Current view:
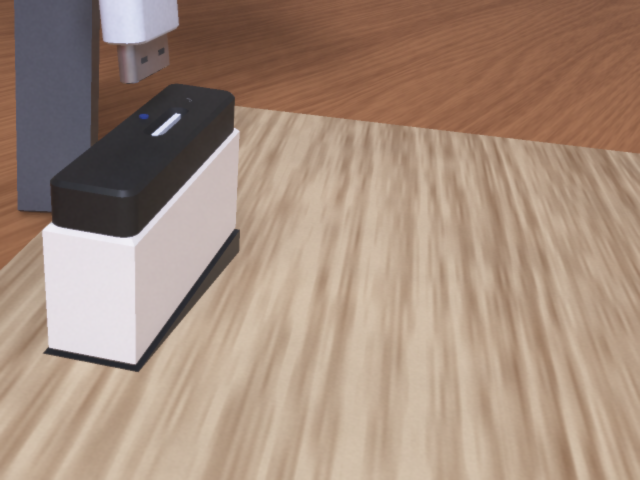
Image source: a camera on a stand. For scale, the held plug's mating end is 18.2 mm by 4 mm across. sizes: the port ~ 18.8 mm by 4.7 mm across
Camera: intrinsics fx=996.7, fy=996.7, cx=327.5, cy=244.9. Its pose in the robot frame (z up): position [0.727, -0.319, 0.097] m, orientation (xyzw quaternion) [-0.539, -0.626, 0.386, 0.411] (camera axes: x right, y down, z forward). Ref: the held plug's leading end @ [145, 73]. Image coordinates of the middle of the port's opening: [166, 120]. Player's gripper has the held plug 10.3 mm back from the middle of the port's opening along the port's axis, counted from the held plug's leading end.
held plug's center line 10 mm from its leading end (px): [141, 25]
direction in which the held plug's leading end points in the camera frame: [0.02, 0.92, 0.40]
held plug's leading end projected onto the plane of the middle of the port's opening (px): [146, 119]
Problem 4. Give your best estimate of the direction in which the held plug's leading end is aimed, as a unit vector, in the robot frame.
[-0.05, 0.11, -0.99]
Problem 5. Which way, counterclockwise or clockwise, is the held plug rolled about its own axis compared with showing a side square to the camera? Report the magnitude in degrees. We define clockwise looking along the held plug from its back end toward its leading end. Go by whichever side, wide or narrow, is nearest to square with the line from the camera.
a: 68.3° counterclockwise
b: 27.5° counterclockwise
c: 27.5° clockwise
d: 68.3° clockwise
c
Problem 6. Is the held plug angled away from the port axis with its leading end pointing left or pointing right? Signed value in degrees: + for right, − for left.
4.9
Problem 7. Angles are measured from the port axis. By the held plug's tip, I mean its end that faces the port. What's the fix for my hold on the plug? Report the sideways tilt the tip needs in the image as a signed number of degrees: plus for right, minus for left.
-4.9°
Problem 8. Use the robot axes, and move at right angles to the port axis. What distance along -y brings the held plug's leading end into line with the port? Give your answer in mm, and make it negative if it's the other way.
-4.3
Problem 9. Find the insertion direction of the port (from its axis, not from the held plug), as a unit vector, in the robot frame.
[-0.09, 0.01, -1.00]
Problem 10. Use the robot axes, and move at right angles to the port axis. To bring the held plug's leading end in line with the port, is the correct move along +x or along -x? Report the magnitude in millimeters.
0.6 mm -x
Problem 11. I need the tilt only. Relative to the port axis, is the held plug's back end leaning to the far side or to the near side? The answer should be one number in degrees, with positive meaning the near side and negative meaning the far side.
-3.8
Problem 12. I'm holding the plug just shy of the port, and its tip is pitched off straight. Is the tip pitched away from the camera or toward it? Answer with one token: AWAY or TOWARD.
TOWARD
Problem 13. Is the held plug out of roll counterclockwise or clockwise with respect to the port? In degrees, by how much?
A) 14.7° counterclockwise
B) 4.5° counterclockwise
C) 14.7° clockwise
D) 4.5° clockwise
D
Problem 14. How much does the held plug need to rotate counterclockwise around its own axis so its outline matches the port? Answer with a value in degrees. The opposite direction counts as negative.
4.5
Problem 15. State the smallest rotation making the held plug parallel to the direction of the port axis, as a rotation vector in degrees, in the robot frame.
[-6, 3, 1]
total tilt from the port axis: 6.2°
